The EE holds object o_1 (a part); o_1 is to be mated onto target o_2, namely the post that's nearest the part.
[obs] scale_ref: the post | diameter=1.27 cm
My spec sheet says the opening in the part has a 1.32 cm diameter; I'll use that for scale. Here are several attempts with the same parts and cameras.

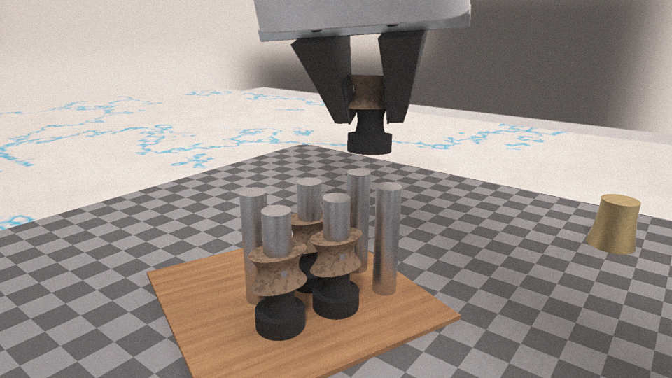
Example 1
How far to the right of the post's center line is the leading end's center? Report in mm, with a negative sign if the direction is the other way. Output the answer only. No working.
5
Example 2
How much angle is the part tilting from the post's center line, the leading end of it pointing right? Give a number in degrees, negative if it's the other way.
0
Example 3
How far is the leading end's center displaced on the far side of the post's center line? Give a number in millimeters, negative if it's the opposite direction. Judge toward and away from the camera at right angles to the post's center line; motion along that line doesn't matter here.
-1
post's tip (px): (358, 172)
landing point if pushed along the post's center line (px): (368, 172)
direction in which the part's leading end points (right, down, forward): [-0.02, 0.97, 0.24]
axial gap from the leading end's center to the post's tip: 12 mm

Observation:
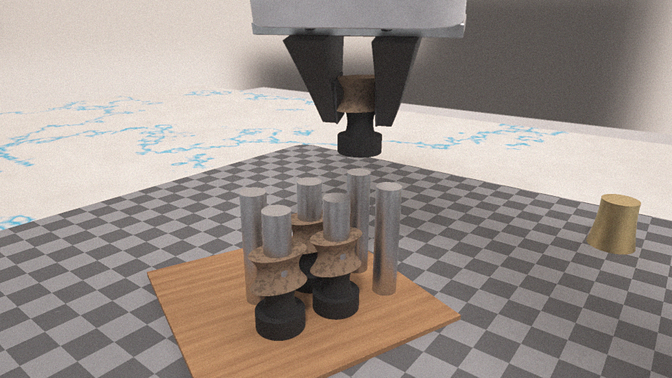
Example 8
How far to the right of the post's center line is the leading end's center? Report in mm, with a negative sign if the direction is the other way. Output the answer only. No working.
0
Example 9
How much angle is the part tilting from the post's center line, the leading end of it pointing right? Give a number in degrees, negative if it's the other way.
0
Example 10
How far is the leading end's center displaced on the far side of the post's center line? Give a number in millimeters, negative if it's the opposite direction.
0
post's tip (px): (358, 172)
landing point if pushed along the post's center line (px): (358, 172)
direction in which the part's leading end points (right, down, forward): [-0.01, 0.94, 0.34]
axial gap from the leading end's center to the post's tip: 11 mm

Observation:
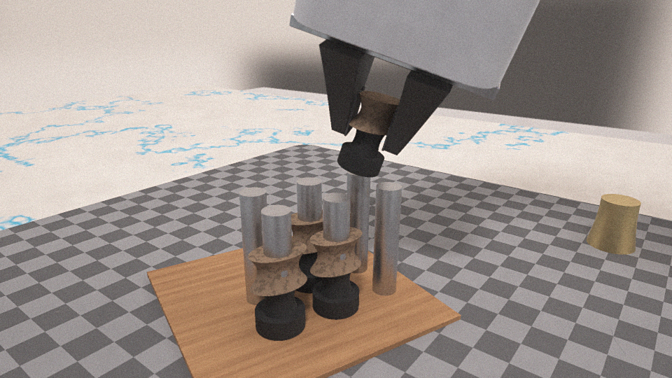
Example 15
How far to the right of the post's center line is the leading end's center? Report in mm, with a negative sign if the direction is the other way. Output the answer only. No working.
-1
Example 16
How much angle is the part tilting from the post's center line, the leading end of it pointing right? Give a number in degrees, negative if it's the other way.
-17
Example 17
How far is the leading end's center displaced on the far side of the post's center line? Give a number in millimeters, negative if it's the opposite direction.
-3
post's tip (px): (358, 172)
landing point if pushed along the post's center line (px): (357, 173)
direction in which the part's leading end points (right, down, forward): [-0.29, 0.86, 0.41]
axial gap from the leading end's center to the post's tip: 4 mm
